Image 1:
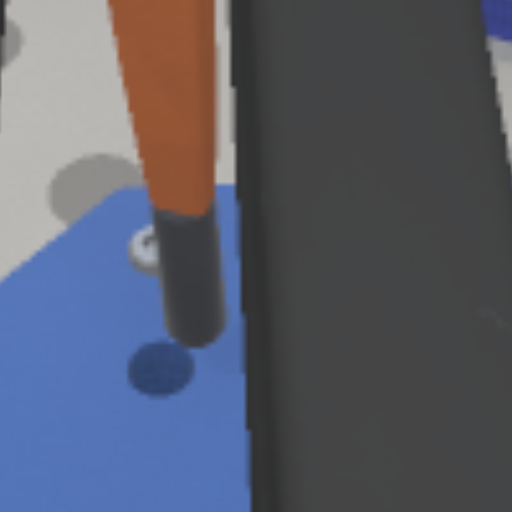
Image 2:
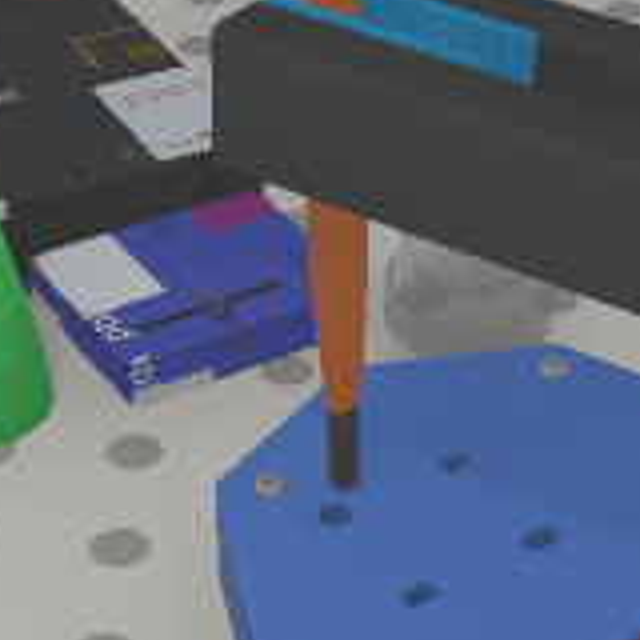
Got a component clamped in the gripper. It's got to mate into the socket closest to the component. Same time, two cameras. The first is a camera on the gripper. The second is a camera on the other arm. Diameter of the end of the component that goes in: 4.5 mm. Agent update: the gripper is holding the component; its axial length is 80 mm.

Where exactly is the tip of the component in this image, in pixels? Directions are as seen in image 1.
[197, 328]
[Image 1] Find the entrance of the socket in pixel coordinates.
[160, 368]
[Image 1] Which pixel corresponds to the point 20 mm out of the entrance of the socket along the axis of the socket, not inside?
[155, 170]
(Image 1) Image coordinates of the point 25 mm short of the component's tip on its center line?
[169, 71]
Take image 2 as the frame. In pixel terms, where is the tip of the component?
[344, 481]
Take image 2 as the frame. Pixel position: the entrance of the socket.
[335, 514]
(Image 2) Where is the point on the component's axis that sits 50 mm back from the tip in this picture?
[336, 148]
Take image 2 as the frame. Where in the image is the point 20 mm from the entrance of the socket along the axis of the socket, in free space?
[336, 392]
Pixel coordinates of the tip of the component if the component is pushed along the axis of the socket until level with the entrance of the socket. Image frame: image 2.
[344, 504]
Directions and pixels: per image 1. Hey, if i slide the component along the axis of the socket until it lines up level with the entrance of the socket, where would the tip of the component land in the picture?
[197, 364]
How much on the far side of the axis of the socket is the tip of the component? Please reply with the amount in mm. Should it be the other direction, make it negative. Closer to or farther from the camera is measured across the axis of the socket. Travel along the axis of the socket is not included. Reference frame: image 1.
0
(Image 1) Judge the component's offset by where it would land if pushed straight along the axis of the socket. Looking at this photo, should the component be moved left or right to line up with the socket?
It should be moved left.
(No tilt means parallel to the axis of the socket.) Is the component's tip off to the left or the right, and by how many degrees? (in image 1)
The right, 3.6°
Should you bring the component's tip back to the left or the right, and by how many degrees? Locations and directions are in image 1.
The left, 3.6°
